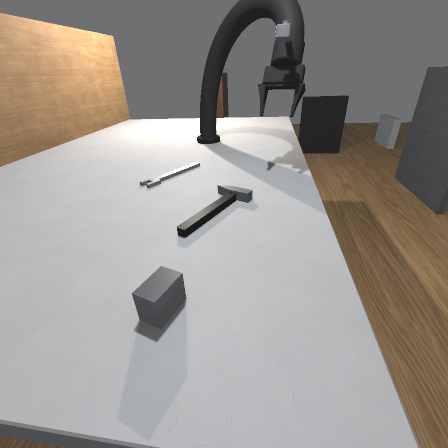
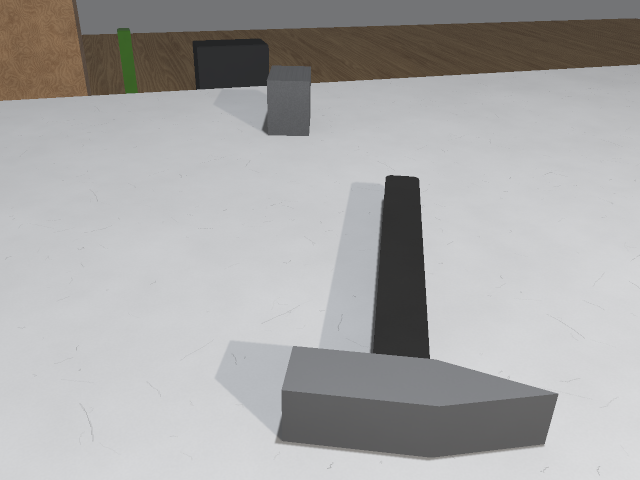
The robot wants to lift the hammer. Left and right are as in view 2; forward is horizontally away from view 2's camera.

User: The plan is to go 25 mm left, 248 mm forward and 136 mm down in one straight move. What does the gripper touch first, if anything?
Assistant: Nothing
